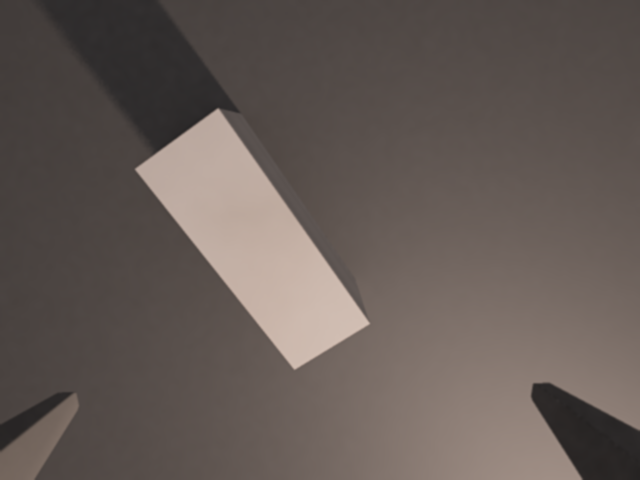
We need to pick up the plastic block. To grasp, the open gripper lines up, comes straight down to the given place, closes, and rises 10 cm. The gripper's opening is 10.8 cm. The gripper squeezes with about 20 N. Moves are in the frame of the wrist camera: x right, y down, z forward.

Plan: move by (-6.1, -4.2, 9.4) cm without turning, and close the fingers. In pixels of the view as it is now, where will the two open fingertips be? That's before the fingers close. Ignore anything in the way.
(69, 229) and (298, 227)

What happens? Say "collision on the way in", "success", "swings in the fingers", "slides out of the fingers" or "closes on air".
collision on the way in
